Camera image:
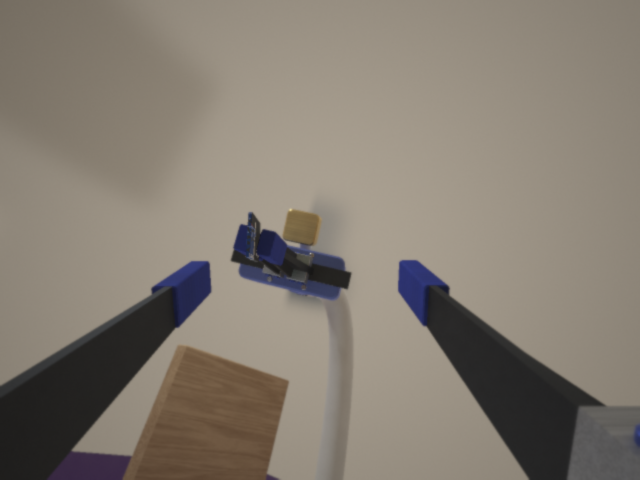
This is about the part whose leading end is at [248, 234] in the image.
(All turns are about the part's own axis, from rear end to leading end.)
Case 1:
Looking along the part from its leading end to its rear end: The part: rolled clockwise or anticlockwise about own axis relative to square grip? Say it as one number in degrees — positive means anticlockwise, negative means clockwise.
12.1
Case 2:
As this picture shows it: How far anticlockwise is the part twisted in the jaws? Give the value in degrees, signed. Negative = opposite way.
12.1
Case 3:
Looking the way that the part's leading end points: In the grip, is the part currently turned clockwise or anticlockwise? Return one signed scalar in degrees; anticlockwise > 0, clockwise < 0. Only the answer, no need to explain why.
-12.1
